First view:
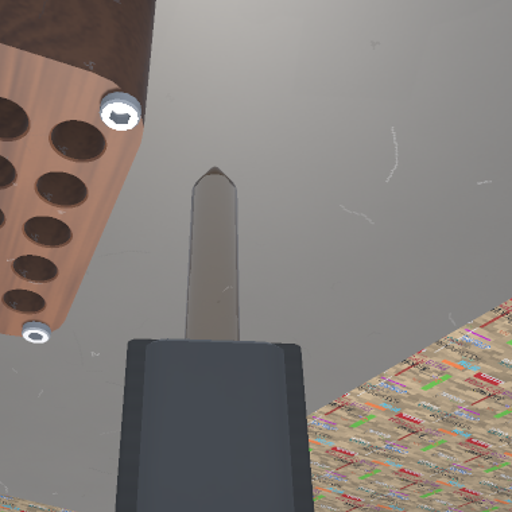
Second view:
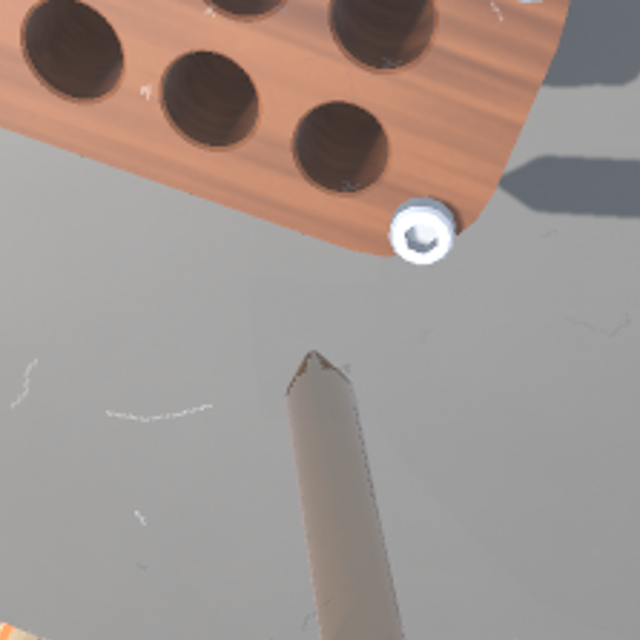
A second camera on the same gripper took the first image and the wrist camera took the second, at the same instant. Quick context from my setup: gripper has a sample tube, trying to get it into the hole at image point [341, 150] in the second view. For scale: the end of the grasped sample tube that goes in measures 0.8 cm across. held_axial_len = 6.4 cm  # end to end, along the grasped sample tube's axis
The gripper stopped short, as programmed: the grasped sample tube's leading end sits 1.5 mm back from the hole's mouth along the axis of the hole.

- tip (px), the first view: [214, 171]
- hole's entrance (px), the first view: [77, 141]
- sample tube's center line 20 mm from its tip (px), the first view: [213, 238]
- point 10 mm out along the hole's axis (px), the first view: [71, 184]
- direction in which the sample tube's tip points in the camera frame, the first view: [0.01, -0.71, 0.70]
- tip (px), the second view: [313, 357]
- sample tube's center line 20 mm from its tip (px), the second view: [333, 474]
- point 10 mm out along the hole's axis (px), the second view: [329, 205]
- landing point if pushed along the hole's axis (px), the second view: [314, 350]
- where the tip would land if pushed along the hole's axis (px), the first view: [215, 165]
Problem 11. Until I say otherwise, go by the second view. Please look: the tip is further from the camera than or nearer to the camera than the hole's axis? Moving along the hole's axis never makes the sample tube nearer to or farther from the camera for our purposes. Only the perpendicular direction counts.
further
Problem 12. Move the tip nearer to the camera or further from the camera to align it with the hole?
nearer
